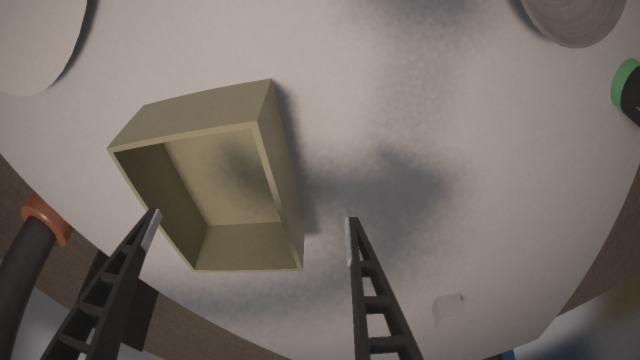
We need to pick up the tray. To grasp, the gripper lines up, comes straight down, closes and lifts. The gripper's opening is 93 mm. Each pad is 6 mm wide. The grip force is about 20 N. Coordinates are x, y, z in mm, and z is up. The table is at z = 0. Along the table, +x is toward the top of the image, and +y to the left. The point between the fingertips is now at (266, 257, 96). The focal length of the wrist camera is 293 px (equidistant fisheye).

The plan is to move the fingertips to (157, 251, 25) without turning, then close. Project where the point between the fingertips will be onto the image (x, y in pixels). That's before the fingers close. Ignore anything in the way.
(287, 236)

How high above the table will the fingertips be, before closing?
25 mm

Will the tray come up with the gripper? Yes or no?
Yes

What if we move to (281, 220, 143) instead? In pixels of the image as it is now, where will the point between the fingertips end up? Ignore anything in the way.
(327, 297)

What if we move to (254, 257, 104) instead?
(248, 247)

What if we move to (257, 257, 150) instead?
(231, 335)

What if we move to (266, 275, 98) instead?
(210, 220)
